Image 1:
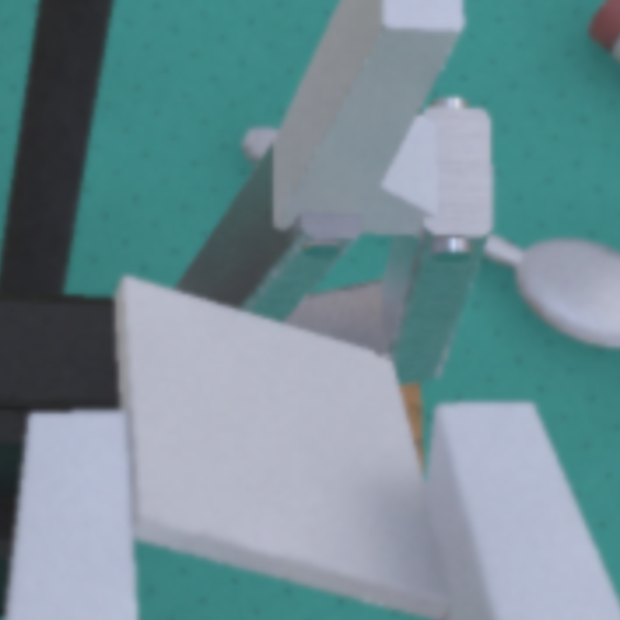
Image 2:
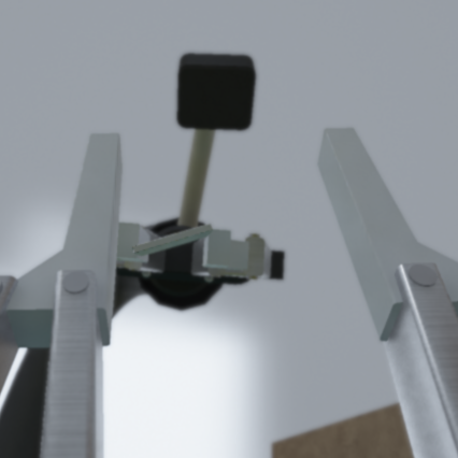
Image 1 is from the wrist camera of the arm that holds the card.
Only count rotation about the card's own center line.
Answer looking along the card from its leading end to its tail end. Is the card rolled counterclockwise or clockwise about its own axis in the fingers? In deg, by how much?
21° counterclockwise
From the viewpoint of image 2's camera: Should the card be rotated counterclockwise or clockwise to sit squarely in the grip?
Clockwise
